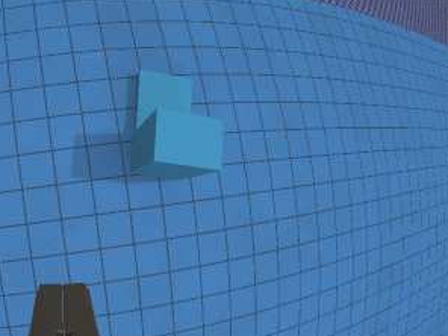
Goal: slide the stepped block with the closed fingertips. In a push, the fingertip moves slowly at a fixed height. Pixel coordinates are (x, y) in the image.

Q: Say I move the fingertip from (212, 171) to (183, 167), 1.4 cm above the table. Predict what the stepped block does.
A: It slides, and turns clockwise by about 15° (seen from above).
